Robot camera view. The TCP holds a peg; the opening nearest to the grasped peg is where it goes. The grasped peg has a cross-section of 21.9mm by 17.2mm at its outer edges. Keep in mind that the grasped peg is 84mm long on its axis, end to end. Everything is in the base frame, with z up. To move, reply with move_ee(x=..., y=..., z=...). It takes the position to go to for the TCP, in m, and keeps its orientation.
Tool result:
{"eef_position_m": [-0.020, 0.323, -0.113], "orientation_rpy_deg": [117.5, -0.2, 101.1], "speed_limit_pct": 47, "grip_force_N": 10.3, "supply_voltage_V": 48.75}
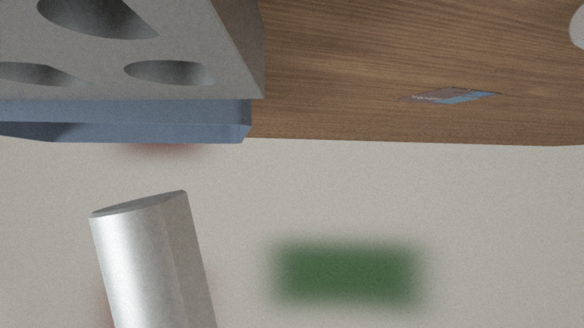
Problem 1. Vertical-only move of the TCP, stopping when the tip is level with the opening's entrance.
move_ee(x=-0.020, y=0.323, z=-0.151)

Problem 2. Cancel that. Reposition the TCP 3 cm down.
move_ee(x=-0.020, y=0.323, z=-0.143)
